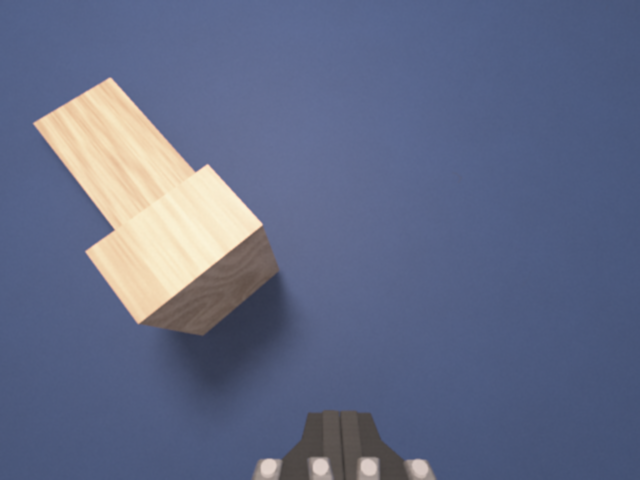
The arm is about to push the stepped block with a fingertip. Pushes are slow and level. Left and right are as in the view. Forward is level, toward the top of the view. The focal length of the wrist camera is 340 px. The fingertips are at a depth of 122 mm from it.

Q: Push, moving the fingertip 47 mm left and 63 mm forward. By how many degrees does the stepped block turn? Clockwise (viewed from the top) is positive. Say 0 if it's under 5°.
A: 0

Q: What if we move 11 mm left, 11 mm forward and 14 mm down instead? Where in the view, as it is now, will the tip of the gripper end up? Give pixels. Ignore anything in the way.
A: (309, 387)

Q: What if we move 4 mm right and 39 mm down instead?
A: (341, 408)
